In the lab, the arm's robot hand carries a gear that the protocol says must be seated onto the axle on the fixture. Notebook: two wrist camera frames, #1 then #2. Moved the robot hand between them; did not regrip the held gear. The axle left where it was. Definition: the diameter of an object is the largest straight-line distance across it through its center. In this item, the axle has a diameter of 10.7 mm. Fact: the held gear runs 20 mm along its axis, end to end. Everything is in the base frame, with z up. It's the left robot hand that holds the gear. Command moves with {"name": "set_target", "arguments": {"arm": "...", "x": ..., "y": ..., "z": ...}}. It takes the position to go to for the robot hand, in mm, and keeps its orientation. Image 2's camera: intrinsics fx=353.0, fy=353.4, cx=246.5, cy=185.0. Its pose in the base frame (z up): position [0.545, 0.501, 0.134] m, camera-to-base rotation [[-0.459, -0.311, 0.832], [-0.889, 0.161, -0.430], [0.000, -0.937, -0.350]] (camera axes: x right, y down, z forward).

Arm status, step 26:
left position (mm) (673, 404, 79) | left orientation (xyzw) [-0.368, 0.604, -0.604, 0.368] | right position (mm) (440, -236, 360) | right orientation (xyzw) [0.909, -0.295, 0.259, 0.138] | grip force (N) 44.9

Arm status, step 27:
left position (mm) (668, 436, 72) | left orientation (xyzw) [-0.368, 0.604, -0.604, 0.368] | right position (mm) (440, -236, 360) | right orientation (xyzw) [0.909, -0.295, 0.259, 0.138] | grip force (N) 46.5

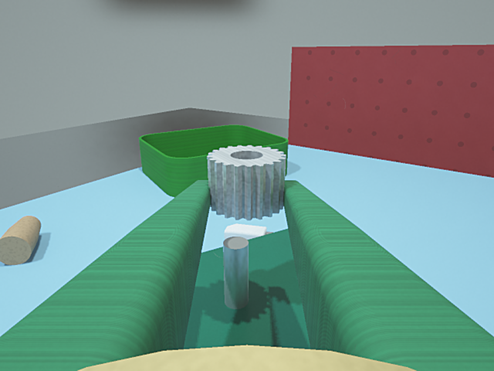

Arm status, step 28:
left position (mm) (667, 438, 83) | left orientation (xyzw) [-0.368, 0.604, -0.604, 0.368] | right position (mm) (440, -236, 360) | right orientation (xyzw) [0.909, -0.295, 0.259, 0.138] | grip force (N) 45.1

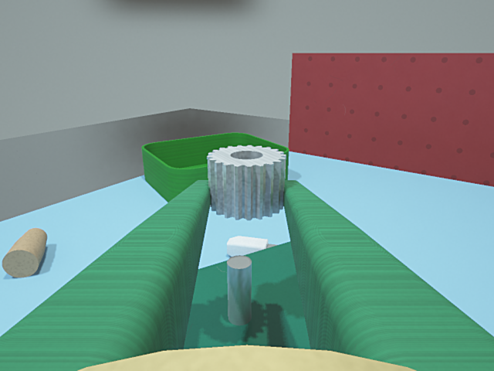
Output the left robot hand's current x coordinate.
667 mm
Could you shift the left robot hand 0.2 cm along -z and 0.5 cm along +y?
{"name": "set_target", "arguments": {"arm": "left", "x": 667, "y": 443, "z": 81}}
